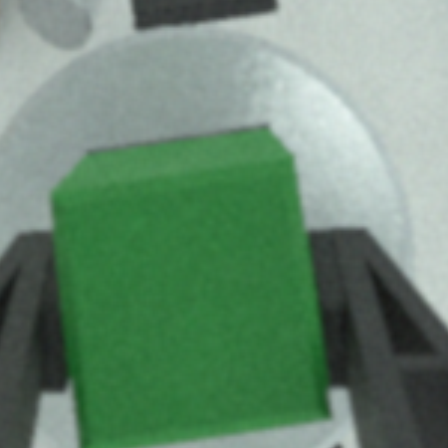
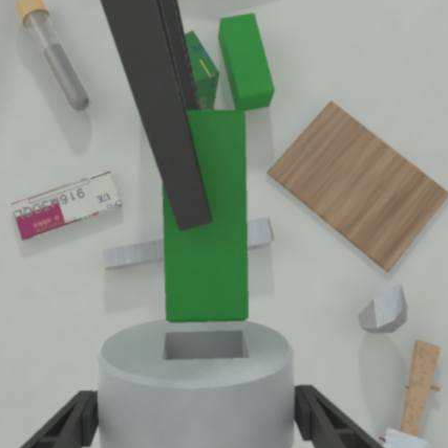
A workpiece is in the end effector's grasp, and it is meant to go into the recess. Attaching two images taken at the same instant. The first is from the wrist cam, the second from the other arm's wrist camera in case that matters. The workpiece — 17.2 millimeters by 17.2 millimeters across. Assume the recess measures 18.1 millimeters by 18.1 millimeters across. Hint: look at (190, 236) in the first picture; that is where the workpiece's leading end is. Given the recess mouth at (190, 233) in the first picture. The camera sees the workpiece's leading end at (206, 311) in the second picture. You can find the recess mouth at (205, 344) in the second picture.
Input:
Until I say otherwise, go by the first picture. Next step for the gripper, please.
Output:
It's lined up and straight, so slide it straight in.
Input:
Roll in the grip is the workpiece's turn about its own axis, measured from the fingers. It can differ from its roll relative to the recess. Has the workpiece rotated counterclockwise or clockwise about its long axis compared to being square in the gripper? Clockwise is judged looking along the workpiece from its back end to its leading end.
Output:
counterclockwise
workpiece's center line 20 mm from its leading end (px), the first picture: (190, 263)
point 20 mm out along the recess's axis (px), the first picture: (190, 257)
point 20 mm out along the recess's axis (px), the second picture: (203, 255)
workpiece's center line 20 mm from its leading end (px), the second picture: (204, 222)
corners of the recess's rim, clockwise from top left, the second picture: (165, 332), (242, 330), (249, 357), (162, 360)
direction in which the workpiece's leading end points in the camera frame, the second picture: [0.02, 1.00, 0.08]
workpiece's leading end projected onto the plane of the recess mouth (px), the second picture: (206, 344)
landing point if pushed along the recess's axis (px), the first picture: (190, 228)
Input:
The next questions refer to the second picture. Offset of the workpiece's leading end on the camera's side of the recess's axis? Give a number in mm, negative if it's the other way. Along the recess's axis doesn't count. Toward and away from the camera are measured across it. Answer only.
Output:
0.0
